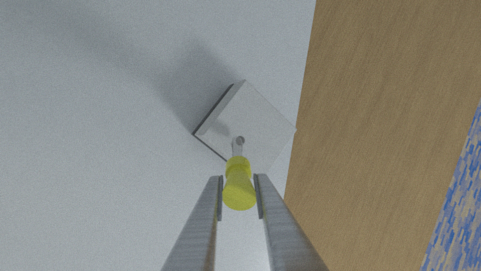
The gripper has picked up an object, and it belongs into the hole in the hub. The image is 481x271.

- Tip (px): (236, 140)
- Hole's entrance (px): (240, 140)
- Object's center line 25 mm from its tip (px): (237, 156)
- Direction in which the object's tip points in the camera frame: [-0.04, -0.43, 0.90]
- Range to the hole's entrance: 20.6 cm
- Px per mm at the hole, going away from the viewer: 1.1
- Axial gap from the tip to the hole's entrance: 7.3 mm
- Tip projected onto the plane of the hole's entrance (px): (233, 139)
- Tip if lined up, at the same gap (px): (243, 141)
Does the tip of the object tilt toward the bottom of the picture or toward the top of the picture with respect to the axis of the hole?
Up
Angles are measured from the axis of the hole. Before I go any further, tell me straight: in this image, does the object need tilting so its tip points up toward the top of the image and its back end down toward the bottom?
No
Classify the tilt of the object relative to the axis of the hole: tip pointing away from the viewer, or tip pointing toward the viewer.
Away
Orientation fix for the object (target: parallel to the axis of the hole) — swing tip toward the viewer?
Yes
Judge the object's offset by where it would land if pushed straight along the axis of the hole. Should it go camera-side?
No.
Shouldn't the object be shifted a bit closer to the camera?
No
